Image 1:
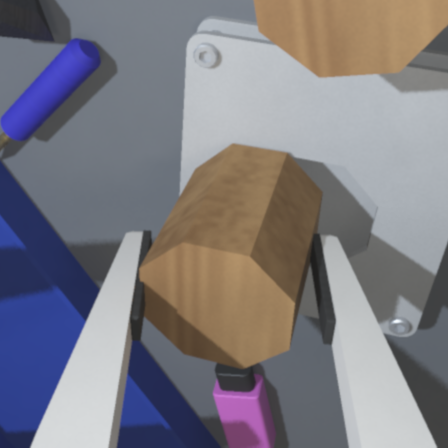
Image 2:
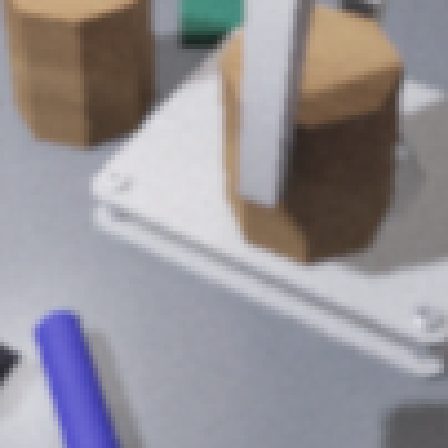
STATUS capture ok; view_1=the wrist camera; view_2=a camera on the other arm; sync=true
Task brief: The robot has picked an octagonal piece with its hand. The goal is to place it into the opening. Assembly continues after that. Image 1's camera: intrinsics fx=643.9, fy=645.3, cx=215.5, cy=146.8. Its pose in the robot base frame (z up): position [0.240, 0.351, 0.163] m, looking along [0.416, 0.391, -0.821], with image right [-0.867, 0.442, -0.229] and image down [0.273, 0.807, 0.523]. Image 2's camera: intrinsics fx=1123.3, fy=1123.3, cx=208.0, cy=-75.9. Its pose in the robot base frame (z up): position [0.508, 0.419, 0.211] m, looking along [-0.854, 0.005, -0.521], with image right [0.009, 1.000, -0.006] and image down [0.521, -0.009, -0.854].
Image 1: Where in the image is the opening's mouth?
(305, 215)

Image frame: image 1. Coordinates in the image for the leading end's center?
(256, 201)

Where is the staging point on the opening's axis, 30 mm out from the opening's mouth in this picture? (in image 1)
(291, 287)

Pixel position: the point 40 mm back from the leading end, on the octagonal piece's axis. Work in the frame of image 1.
(218, 298)

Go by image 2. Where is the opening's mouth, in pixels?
(342, 169)

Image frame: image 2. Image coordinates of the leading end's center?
(307, 199)

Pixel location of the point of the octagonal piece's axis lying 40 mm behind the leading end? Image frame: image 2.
(310, 73)

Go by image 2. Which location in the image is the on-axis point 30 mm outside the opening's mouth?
(349, 75)

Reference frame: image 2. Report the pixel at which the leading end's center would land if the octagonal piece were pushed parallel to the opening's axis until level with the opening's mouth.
(307, 203)

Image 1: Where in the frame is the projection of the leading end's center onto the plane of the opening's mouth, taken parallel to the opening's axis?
(256, 199)

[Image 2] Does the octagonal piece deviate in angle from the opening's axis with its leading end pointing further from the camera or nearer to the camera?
Further

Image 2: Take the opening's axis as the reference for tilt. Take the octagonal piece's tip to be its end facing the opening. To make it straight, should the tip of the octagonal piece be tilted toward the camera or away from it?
The tip should be tilted 3° toward the camera.

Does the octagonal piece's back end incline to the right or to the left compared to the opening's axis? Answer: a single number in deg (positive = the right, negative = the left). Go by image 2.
-1

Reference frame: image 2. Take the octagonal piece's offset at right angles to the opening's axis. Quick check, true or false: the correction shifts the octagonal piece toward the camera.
False

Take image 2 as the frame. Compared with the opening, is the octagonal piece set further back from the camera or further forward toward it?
Further forward
